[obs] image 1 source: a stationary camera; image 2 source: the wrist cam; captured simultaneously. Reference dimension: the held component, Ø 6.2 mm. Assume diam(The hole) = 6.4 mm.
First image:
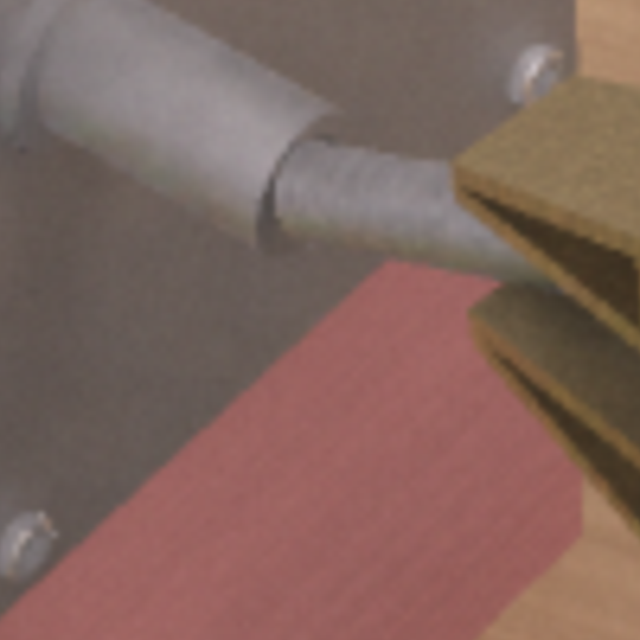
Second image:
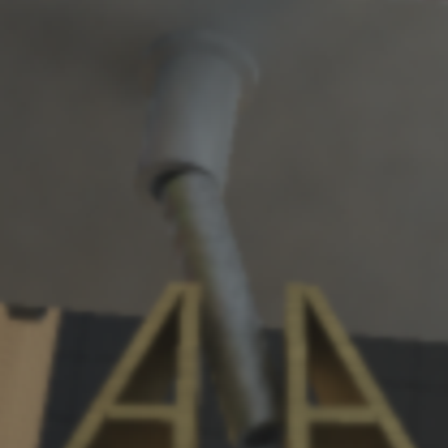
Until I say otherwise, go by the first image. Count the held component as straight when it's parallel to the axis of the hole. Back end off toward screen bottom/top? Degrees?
Toward screen top, 14°
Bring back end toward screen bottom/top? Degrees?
Toward screen bottom, 14°
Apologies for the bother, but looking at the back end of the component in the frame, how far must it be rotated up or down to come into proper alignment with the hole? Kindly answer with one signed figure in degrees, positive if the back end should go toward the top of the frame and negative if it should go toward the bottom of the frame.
-14°
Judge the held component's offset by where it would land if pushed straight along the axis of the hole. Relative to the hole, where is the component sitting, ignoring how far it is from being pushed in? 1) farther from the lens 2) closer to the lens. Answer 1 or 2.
2
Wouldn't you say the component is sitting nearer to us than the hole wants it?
Yes
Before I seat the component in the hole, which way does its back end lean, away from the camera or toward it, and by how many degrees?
Toward the camera, by 15 degrees.
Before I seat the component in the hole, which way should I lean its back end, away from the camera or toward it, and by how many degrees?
Away from the camera, by 15 degrees.
